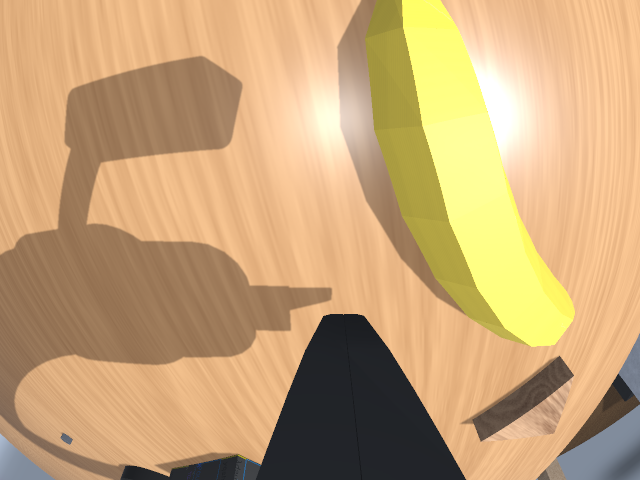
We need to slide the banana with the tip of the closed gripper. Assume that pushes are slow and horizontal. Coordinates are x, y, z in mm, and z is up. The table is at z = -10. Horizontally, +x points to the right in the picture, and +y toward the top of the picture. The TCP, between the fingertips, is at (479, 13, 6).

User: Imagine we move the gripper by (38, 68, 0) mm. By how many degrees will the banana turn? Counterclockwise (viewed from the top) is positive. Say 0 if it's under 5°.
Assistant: -30

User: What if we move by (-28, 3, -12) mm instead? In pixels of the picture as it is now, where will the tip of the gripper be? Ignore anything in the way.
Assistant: (262, 289)

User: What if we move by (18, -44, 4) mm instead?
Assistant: (382, 405)
